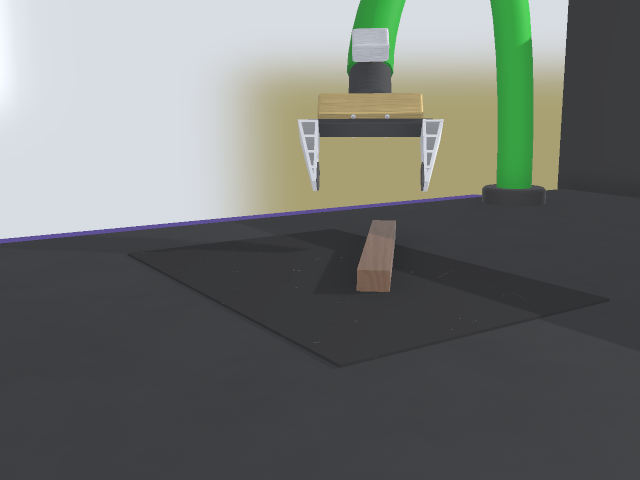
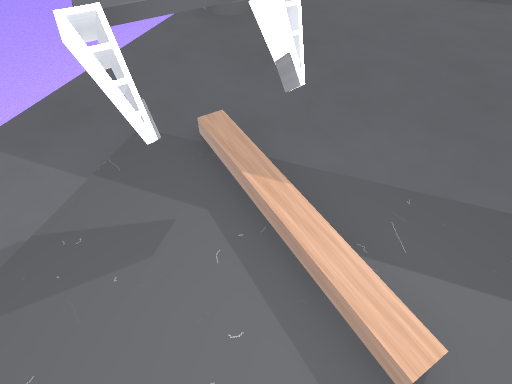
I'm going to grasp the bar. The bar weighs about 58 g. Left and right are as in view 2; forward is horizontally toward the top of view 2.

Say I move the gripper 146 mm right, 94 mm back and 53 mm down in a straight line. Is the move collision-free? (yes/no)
no
